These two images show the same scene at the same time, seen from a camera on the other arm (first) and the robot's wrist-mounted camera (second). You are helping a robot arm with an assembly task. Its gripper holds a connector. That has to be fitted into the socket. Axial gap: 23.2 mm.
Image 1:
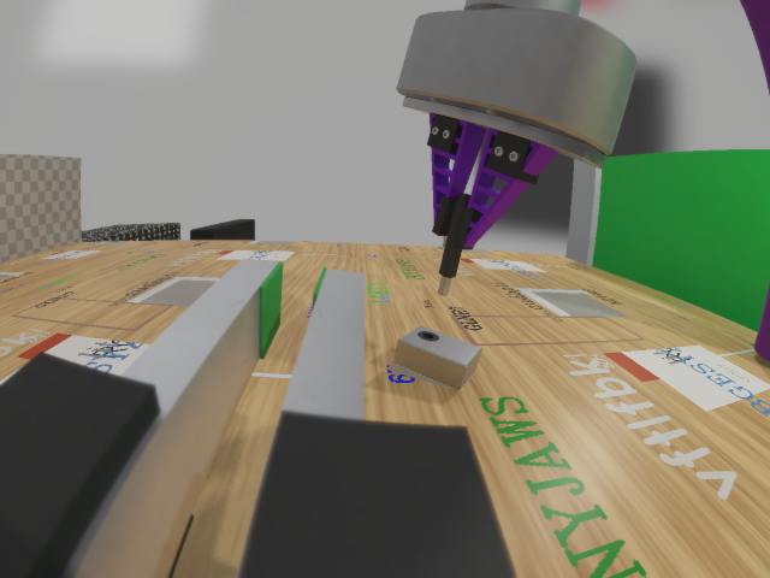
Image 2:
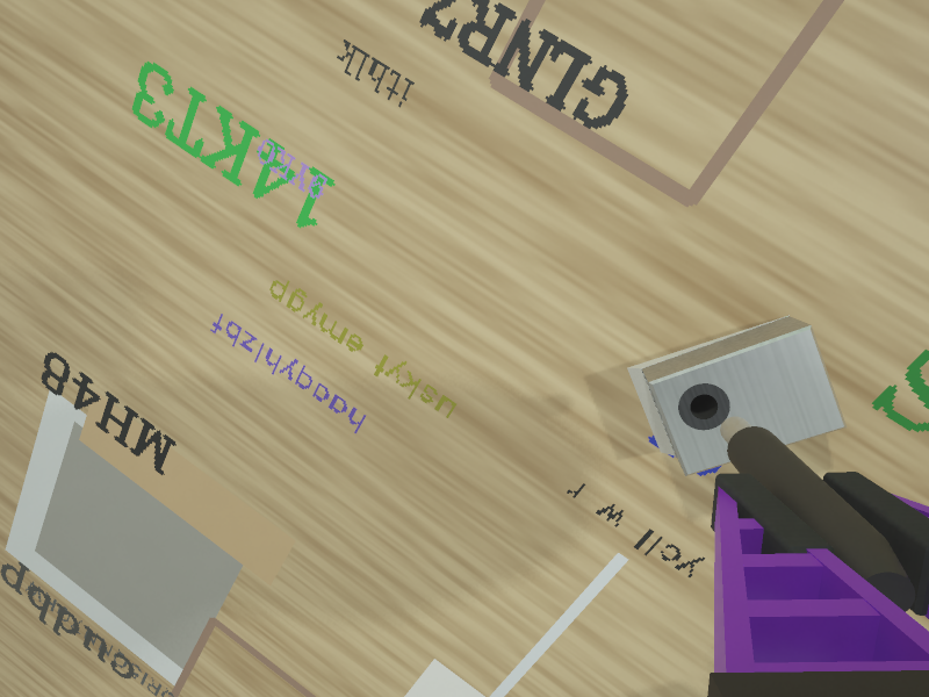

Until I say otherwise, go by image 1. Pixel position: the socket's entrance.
(428, 336)

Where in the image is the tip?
(442, 294)

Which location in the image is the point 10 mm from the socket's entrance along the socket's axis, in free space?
(432, 318)

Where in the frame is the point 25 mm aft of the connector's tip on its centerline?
(453, 247)

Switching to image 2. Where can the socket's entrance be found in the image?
(703, 406)

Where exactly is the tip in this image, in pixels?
(733, 428)

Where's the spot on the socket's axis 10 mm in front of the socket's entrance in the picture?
(714, 420)

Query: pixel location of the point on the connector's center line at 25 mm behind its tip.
(784, 484)

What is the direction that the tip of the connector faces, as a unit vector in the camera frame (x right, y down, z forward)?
[0.14, -0.21, 0.97]

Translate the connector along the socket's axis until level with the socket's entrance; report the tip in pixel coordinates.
(705, 394)

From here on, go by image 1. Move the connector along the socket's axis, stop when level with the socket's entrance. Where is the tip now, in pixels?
(432, 335)

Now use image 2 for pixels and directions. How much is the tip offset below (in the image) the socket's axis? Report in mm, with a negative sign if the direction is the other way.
-3

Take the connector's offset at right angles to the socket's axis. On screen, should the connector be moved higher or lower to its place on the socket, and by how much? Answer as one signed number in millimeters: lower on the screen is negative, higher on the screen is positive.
-3 mm

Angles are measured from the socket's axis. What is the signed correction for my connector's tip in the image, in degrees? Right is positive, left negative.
2°

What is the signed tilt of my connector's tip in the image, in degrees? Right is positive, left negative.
-2°

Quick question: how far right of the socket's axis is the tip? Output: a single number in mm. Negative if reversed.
0

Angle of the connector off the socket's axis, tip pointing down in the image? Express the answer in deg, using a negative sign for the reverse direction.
0

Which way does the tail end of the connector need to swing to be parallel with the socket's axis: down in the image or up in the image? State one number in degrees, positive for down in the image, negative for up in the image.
0

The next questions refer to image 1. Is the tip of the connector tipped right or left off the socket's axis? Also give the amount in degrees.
1° left

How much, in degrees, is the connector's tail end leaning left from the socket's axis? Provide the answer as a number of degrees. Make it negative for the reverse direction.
-1
